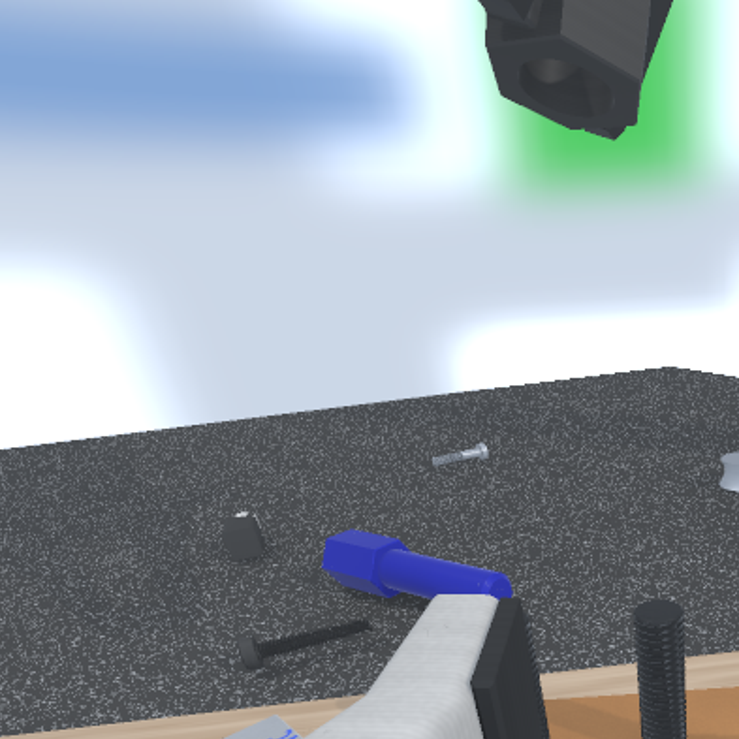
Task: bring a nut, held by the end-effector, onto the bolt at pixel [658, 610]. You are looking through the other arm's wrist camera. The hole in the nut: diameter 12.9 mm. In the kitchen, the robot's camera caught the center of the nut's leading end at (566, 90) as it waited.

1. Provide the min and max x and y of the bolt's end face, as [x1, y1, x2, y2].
[633, 598, 683, 621]
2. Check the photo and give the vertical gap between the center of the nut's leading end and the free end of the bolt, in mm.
85.4
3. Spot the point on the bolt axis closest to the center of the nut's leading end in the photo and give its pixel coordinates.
(635, 113)
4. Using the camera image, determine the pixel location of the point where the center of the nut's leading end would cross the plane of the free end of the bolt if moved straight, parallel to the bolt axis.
(616, 647)
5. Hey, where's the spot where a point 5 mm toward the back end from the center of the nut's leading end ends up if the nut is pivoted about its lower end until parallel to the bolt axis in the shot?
(561, 37)
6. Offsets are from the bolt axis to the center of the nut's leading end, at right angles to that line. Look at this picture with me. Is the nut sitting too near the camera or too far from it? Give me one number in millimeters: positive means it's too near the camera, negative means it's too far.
+16.0 mm
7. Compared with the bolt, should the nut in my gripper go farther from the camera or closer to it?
It should go farther from the camera.
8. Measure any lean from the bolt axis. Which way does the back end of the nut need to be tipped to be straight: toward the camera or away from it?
The back end needs to be tipped toward the camera.
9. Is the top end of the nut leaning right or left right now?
Right
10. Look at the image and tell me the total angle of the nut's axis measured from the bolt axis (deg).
18
